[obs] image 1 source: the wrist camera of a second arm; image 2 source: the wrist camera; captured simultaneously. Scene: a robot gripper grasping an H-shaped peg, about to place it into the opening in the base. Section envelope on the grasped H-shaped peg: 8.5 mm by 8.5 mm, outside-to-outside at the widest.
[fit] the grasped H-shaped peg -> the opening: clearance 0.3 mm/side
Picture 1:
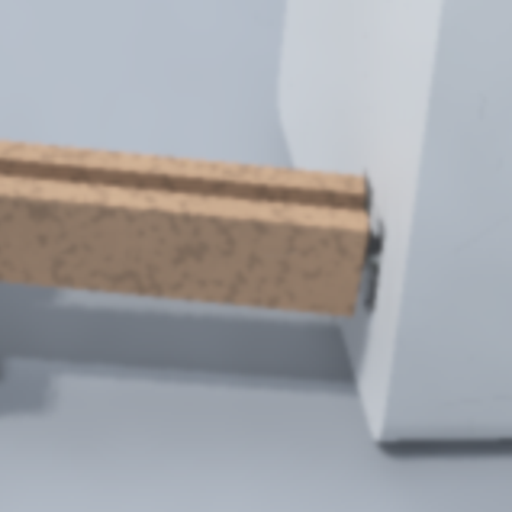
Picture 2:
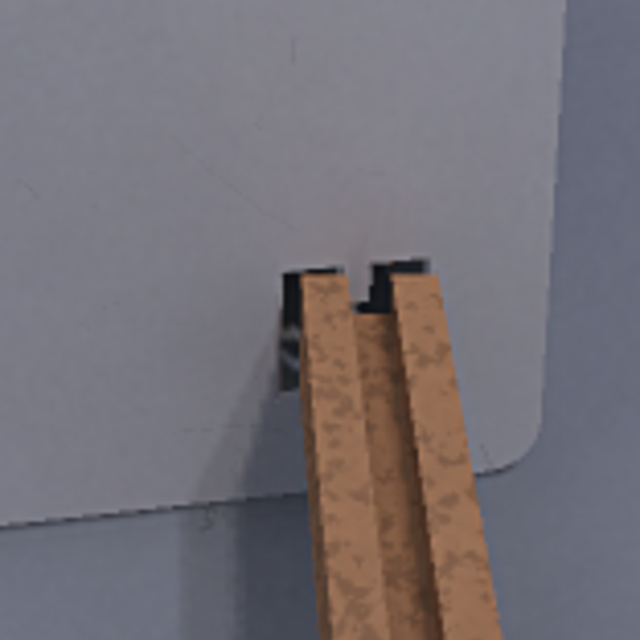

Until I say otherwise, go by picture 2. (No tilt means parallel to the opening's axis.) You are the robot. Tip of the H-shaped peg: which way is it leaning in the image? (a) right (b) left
a
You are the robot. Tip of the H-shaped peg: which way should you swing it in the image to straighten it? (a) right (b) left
b
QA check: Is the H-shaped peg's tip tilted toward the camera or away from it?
The tip is tilted 4° away from the camera.
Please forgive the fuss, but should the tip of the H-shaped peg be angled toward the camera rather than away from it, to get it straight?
Yes
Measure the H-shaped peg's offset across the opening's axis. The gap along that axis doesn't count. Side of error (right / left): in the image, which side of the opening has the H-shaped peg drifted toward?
Right
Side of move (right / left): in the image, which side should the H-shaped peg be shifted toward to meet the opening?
Left
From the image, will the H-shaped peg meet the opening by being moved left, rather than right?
Yes
